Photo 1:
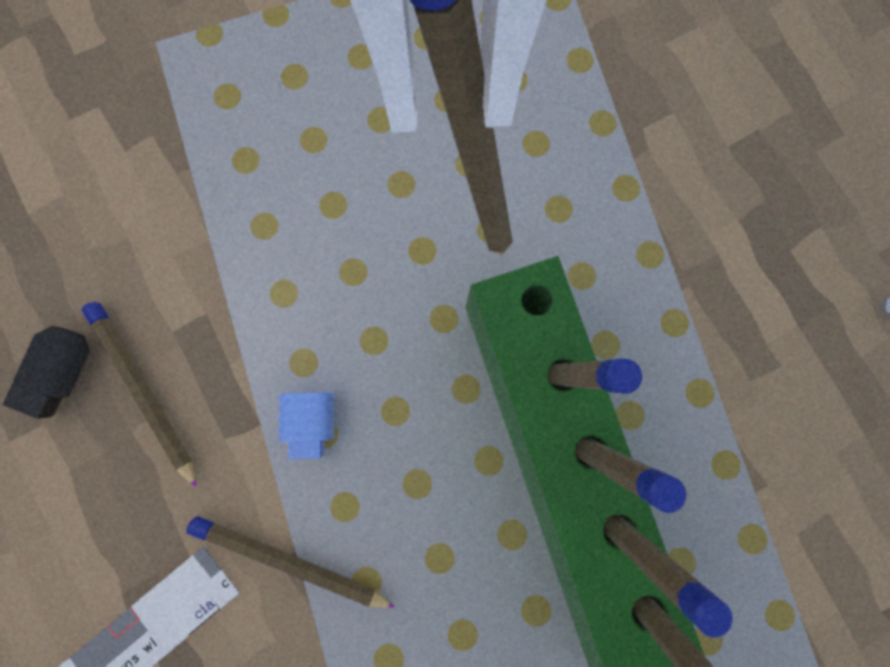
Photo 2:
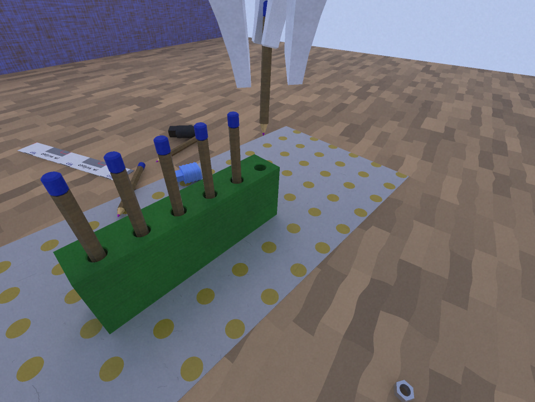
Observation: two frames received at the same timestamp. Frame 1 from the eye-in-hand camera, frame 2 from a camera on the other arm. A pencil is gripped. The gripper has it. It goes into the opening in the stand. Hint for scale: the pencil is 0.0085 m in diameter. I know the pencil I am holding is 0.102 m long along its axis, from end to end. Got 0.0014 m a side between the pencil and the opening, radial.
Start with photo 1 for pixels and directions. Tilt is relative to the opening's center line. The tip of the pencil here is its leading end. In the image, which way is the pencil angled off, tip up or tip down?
Tip down

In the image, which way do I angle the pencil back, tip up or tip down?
Tip up

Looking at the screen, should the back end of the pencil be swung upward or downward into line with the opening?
downward

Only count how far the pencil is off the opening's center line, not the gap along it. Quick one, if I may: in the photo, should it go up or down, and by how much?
Down, 11.1 mm

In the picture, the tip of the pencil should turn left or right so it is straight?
left

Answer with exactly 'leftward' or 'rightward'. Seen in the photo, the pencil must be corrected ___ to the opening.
rightward
